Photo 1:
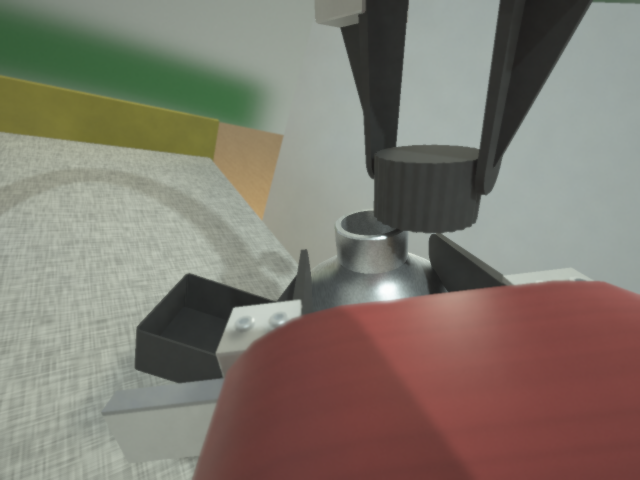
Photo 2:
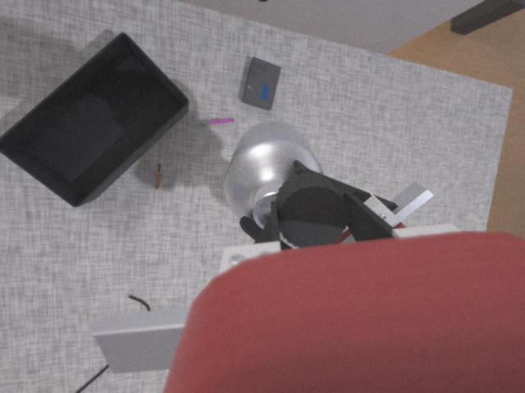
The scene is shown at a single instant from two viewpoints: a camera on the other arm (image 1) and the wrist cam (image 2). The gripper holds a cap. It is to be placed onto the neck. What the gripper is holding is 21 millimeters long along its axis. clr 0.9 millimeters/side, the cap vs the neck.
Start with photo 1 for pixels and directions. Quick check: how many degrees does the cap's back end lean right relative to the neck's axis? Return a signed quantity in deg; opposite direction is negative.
+3
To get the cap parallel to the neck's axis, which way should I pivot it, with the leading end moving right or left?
right
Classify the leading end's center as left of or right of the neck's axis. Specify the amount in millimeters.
right, 18.2 mm
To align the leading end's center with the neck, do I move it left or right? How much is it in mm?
left, 18.2 mm
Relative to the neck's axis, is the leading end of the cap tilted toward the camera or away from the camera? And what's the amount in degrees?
toward, 3°
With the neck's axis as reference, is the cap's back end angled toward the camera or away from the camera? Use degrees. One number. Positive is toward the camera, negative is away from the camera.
-3
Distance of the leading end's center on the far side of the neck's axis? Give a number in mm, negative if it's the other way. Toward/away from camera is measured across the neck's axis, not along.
-1.4
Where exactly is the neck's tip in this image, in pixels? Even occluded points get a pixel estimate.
[370, 221]
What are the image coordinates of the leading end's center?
[422, 213]
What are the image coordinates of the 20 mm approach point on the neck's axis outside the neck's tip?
[368, 168]
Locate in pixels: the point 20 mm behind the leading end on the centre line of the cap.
[428, 154]
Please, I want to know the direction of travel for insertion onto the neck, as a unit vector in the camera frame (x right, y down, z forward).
[0.11, 0.89, 0.45]
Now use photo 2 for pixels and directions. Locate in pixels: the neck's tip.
[276, 213]
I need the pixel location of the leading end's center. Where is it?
[305, 201]
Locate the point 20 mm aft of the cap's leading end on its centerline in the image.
[312, 218]
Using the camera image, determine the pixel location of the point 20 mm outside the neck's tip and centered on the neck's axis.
[278, 233]
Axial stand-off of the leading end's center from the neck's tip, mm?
3.3 mm
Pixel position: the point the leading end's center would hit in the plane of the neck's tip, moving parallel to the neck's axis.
[304, 199]
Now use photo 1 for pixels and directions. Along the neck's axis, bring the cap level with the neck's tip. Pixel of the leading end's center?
[422, 222]
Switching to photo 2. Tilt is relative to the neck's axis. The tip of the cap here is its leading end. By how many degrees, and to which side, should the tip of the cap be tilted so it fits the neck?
2° to the right
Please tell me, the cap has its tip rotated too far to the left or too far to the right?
Too far to the left.
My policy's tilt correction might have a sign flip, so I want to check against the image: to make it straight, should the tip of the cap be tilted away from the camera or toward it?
The tip should be tilted toward the camera.
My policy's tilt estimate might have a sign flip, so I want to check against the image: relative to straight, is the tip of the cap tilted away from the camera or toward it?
The tip is tilted away from the camera.
